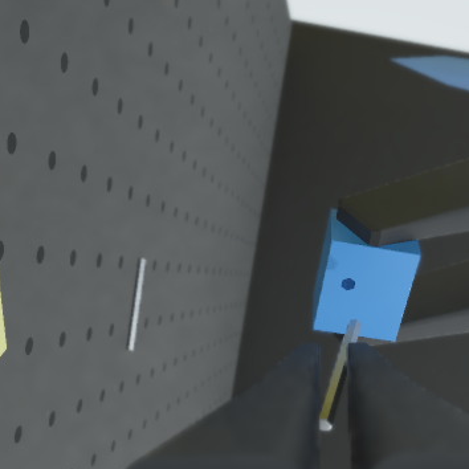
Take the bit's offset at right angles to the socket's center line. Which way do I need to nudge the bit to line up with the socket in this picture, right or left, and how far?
Left, 1.0 mm
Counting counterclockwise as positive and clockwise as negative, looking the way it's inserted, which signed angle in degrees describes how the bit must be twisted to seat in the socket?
12°
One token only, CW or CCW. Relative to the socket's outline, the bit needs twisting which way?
CCW
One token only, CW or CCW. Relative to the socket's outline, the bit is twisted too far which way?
CW
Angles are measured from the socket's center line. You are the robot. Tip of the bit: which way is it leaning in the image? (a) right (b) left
a
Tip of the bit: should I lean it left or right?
Left.
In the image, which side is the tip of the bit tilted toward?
Right
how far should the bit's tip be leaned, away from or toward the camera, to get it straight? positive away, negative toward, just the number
-3°
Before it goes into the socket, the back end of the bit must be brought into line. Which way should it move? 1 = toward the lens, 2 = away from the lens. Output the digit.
2
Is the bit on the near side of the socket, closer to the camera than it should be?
No
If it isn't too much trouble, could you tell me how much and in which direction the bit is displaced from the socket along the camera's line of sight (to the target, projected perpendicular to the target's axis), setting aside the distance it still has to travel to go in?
2.6 mm away from the camera
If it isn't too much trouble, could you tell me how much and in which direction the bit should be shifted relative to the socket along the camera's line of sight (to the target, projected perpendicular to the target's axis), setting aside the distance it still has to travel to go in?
2.6 mm toward the camera
